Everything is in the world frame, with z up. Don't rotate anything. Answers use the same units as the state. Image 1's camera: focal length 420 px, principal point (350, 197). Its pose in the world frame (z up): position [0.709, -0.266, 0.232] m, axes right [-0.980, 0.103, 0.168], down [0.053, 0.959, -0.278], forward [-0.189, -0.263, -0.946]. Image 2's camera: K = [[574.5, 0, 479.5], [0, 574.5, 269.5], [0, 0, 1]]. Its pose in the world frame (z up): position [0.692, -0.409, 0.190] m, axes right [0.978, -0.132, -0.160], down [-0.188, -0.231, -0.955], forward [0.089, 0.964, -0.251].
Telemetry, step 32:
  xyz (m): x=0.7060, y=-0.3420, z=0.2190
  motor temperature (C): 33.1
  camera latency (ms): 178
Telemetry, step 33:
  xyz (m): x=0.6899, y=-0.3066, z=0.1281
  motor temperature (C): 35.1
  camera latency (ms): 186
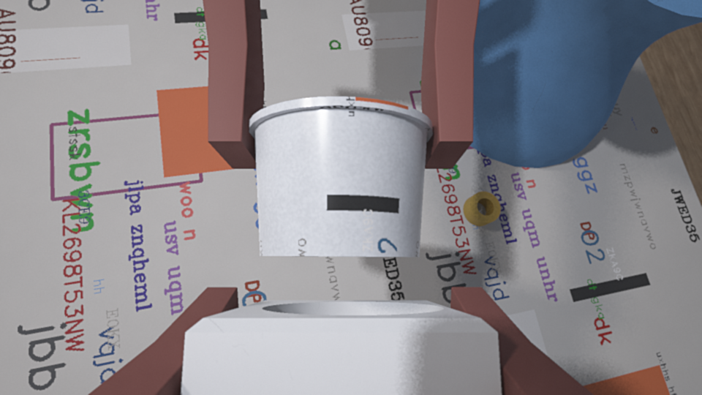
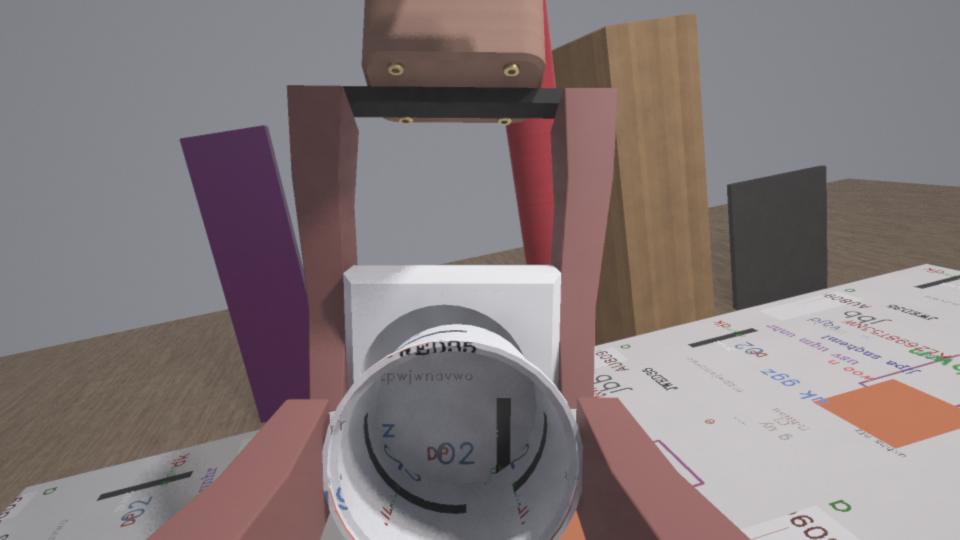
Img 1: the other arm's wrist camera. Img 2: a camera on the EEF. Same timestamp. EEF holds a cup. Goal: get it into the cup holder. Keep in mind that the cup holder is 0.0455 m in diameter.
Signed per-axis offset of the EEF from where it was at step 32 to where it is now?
x=-0.0161, y=0.0354, z=-0.0909

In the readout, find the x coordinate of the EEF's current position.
0.6899
